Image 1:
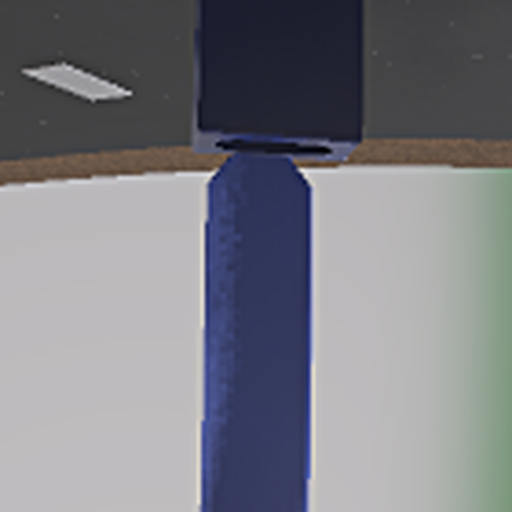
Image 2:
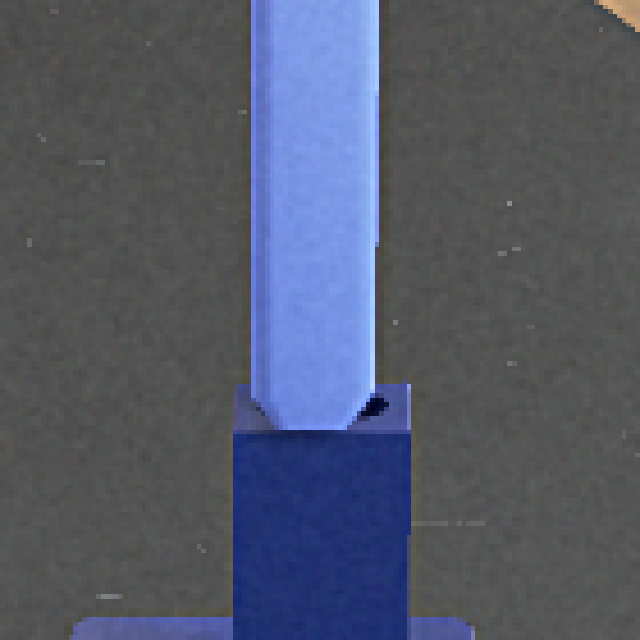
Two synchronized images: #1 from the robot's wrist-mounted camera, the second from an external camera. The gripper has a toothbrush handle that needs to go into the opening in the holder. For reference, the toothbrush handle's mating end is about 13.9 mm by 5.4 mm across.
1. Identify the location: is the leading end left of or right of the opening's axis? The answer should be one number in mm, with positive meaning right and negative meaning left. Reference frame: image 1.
-2

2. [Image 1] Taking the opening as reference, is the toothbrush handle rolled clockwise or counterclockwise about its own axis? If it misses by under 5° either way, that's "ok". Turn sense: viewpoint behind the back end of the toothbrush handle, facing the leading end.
ok

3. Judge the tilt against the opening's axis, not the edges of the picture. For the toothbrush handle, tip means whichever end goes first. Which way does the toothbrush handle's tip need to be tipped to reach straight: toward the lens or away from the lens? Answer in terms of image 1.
Toward the lens, by 8°.

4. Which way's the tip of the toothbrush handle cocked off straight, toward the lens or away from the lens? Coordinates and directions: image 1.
Away

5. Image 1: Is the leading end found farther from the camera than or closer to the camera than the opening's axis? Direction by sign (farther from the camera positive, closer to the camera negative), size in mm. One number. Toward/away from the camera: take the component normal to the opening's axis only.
5

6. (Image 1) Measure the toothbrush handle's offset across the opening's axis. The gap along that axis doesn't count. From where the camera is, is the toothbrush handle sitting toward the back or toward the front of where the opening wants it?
back
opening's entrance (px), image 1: x=274, y=147
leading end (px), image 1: x=259, y=159
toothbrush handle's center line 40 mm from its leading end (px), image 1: x=256, y=454
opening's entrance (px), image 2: x=322, y=405
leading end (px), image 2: x=311, y=425
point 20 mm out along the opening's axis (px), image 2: x=323, y=247
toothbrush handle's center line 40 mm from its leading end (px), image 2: x=314, y=83
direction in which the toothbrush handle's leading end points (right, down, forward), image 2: [0.04, 0.90, 0.43]
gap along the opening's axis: 0 mm
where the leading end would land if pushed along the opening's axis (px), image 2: x=311, y=428
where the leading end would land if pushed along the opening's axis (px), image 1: x=259, y=156
